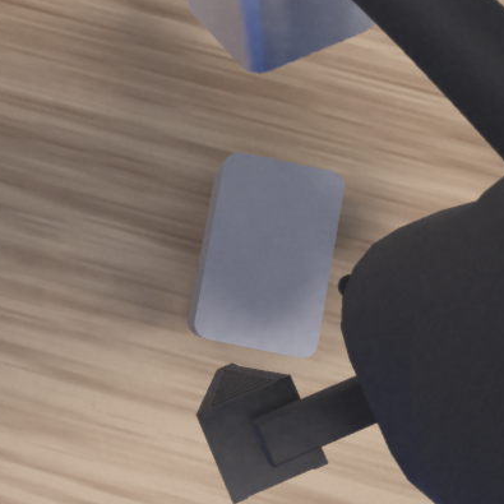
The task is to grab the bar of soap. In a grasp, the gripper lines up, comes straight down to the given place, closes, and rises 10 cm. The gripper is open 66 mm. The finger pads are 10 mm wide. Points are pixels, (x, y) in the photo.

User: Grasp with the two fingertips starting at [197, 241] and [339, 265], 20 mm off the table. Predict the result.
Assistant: It's held firmly, and lifts cleanly.
